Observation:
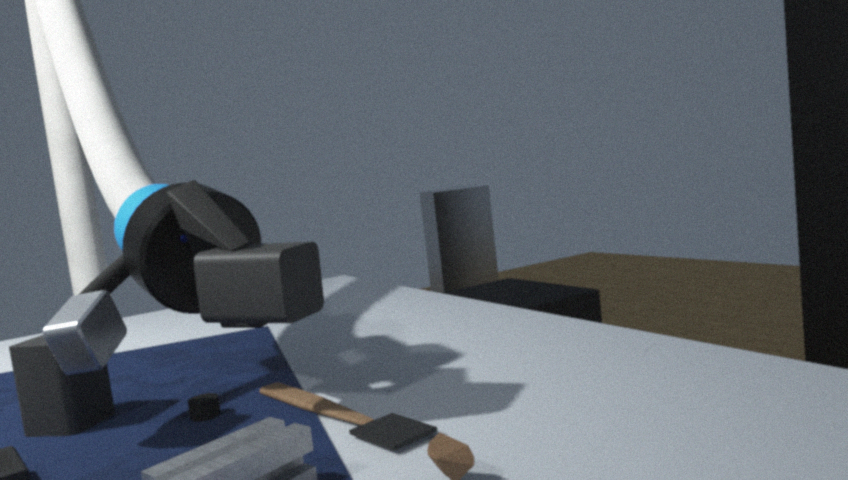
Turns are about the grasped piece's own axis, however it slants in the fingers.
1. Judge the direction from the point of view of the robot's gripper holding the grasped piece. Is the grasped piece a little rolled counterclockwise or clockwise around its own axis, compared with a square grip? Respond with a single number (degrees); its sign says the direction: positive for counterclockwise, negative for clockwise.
22
